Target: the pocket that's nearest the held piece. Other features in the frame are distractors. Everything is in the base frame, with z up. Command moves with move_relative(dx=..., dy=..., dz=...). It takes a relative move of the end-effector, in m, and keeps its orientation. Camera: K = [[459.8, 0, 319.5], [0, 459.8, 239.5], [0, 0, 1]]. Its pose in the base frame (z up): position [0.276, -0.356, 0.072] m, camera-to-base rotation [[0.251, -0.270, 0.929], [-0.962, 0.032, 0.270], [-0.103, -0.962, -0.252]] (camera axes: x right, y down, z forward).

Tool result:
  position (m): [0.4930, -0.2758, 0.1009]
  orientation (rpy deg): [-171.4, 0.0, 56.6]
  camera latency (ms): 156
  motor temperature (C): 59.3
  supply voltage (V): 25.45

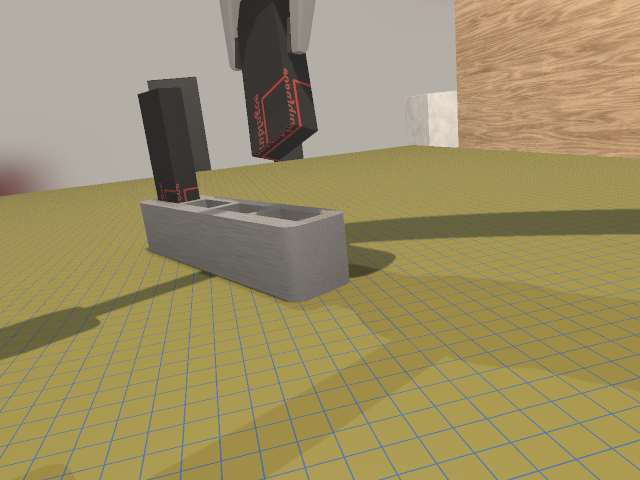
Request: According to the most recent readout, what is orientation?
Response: [-171.4, 0.0, 56.6]
